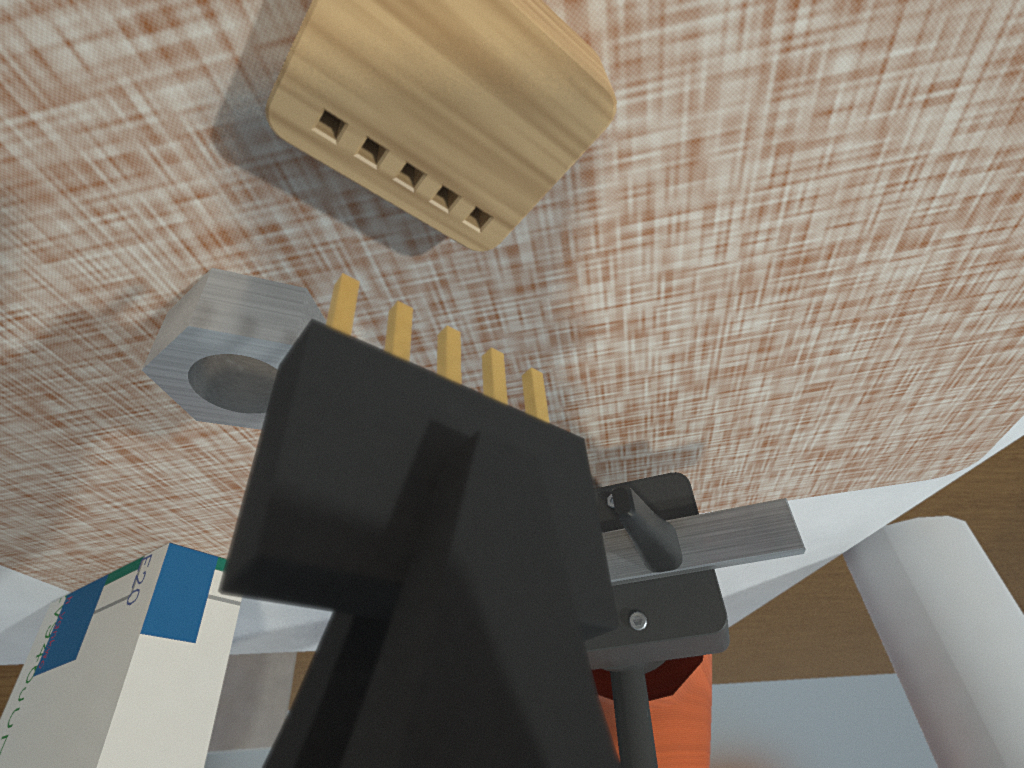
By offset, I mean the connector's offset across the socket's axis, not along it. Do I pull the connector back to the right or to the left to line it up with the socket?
left
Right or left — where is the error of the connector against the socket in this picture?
Right
